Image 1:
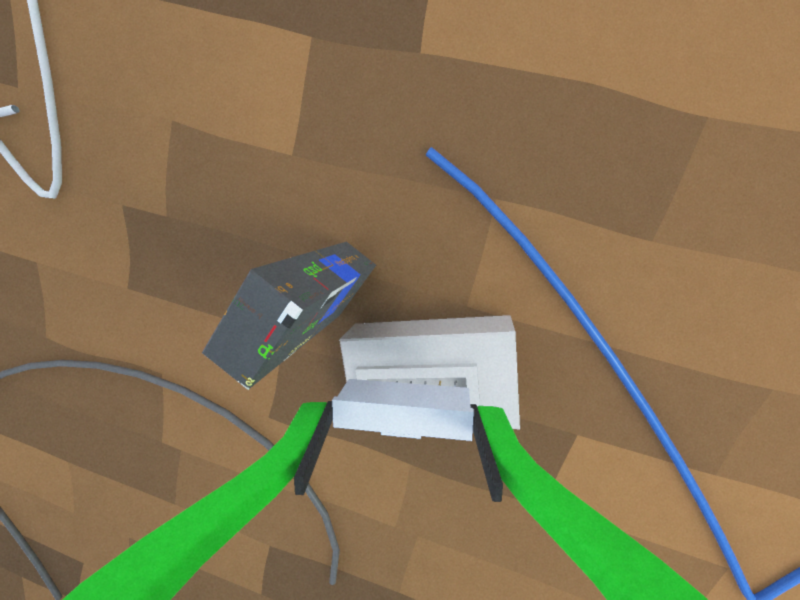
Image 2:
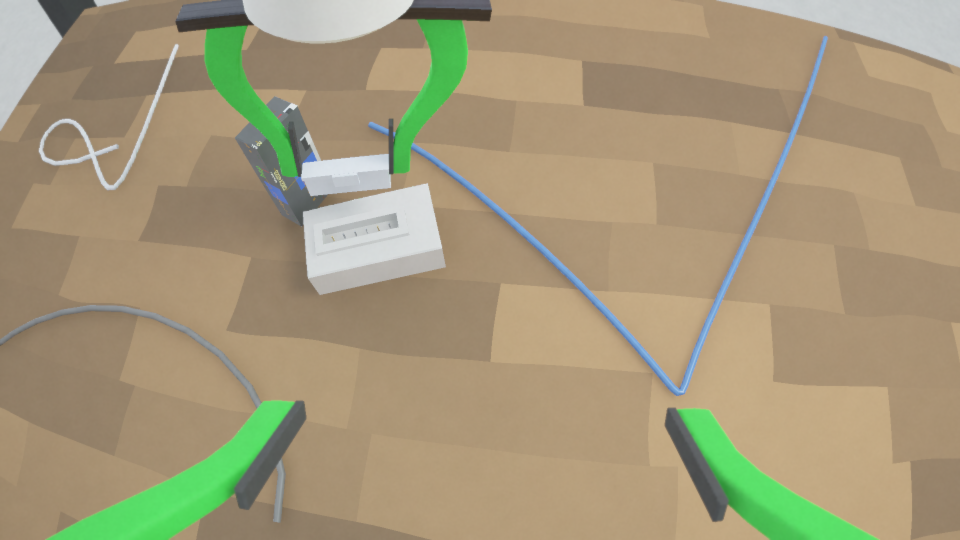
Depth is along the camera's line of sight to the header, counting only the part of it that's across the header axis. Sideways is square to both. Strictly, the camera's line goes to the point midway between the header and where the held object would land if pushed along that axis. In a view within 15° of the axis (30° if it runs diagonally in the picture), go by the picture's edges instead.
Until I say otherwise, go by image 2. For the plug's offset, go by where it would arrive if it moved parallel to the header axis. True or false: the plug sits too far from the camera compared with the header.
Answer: True
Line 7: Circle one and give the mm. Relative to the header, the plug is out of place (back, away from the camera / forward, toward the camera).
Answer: Back, away from the camera, 9.4 mm
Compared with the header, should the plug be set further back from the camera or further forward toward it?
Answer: Further forward
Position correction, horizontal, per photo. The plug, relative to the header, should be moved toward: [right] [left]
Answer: Left
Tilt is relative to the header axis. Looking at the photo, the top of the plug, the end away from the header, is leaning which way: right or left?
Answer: right
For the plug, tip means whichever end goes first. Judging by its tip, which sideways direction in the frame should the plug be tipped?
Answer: Right
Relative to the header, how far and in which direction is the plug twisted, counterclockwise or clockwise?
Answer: It's twisted 7° clockwise.
